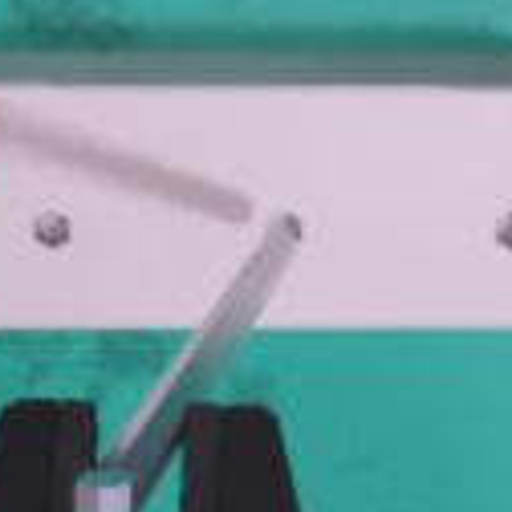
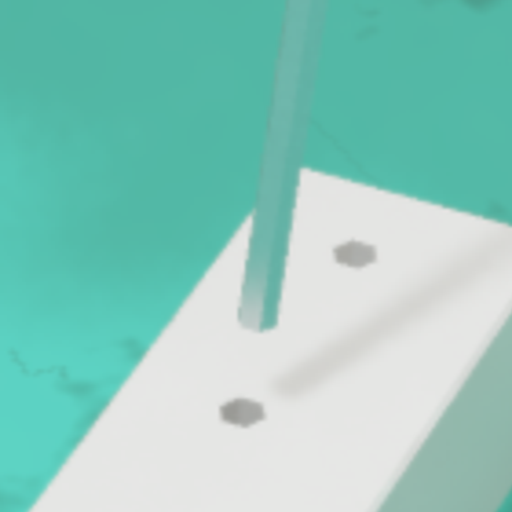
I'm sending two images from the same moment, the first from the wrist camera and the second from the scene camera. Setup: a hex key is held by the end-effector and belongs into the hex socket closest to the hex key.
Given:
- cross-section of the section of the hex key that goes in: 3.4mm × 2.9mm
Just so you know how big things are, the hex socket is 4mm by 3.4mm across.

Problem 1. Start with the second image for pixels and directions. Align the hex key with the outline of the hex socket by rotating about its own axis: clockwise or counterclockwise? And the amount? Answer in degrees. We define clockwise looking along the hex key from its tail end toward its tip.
Hard to tell from this view: probably between 16° clockwise and 12° counterclockwise. A closer look or another angle would help.
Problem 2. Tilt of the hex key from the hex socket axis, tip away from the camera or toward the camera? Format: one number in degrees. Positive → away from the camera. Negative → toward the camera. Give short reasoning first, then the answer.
Tip at x=256, y=323
20 mm back along its center line: x=290, y=104
If it were straight, that would be at x=261, y=116
The difference has a component of 15.3 px away from the camera
At about 7.71 px/mm, that's 15.3 / 7.71 = 2.0 mm
Its tail end leans asin(2.0 / 20) = 6° that way, so its tip points toward the camera
So: -6
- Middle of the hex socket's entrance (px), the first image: x=283, y=230
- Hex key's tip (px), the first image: x=281, y=243
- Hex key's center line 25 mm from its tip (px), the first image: x=243, y=300
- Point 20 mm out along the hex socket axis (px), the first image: x=286, y=285
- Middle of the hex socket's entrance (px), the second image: x=242, y=411
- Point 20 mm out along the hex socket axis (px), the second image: x=247, y=207
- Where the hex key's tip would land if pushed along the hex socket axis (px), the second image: x=254, y=412
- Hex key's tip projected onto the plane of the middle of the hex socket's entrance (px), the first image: x=280, y=221
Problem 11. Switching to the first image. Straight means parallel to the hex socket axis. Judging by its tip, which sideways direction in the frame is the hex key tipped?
Right
